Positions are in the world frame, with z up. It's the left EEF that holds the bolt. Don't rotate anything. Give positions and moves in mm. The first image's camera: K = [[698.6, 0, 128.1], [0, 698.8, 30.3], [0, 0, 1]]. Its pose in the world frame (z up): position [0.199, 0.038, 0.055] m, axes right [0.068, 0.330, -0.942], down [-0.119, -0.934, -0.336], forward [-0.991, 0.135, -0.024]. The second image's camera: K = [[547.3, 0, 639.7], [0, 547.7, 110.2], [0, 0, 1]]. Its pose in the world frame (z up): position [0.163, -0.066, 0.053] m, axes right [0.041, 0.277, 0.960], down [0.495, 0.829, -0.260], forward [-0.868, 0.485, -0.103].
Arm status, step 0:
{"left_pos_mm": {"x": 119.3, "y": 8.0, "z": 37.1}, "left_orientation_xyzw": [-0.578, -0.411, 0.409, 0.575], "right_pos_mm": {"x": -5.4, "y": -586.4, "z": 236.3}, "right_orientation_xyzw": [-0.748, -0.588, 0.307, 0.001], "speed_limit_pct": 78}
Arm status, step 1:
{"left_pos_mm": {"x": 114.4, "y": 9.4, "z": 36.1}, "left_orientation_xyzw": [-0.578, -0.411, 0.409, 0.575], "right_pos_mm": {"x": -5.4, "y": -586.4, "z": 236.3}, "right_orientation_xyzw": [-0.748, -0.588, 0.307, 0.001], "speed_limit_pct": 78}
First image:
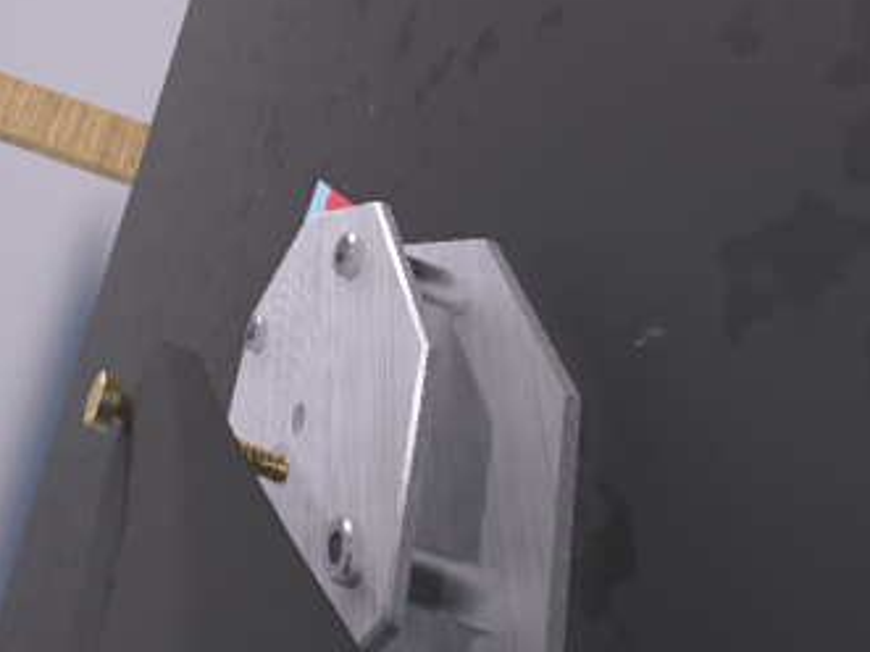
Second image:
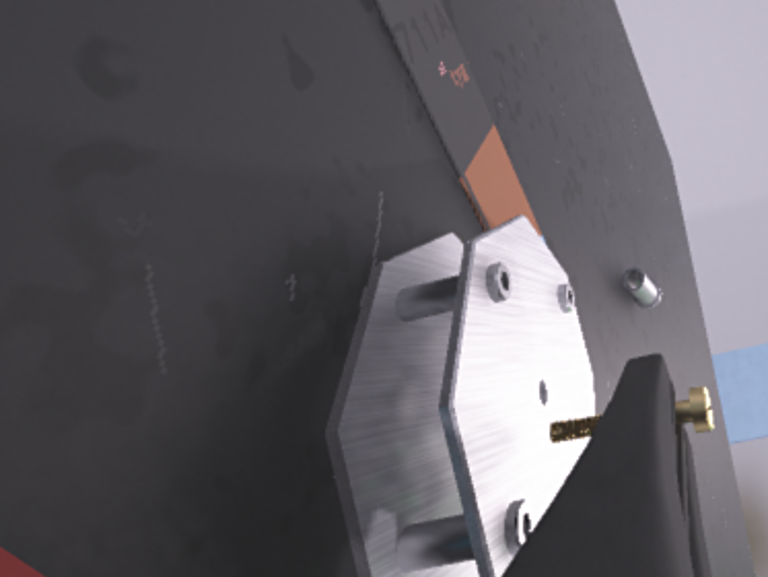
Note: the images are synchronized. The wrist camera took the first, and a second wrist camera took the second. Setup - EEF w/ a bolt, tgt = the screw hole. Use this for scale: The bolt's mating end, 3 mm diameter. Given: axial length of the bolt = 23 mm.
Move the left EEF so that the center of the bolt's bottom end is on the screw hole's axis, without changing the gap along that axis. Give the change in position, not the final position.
{"x": -9.0, "y": 3.1, "z": 0.0}
